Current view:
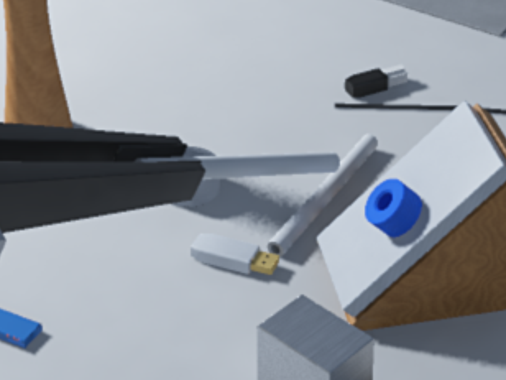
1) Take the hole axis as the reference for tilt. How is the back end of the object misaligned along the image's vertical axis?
Tilted down

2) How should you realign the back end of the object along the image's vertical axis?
Tilt it up

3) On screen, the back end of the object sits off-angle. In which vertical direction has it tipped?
Down

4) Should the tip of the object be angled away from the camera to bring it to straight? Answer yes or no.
no

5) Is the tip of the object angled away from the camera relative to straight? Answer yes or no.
yes

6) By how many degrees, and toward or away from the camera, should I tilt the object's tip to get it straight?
19 degrees, toward the camera.
